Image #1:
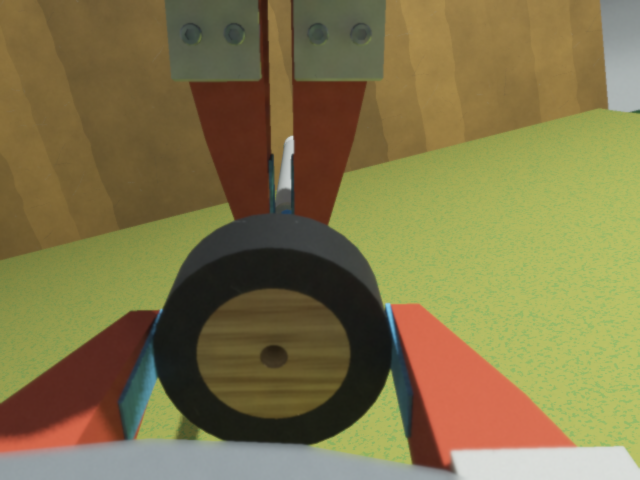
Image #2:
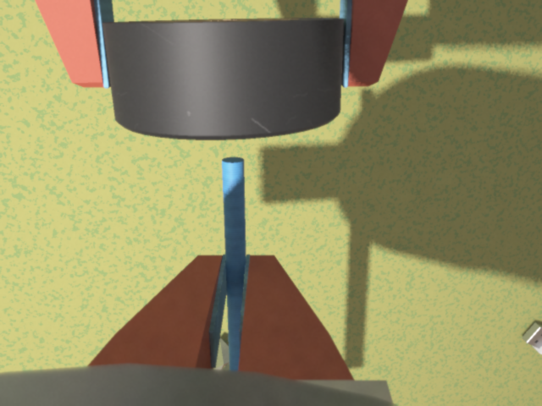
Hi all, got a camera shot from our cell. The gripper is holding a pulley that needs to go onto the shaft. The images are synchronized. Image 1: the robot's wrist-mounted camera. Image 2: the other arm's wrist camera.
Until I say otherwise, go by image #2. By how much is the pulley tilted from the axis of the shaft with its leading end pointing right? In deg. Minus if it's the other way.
1

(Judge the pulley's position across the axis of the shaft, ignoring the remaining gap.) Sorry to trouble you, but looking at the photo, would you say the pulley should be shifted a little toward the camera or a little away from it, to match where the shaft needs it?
away

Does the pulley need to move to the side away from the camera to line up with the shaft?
Yes

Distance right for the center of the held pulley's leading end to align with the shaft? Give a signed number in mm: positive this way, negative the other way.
0
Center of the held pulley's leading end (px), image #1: [277, 308]
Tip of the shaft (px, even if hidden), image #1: [279, 301]
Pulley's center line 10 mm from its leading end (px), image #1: [275, 339]
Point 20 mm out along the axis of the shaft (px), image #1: [273, 360]
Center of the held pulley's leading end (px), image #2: [229, 115]
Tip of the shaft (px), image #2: [232, 159]
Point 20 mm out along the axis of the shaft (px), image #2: [229, 43]
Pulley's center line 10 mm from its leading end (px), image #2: [226, 53]
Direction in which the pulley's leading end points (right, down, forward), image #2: [0.02, 0.93, 0.36]
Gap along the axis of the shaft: 9 mm
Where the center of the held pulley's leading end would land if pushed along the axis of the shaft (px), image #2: [231, 164]
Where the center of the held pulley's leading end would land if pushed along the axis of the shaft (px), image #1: [279, 286]

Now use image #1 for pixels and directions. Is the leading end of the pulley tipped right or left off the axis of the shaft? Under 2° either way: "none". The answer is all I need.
none

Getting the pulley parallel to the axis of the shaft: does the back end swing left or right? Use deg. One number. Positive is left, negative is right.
1

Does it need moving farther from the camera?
Yes.

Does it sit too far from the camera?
No.
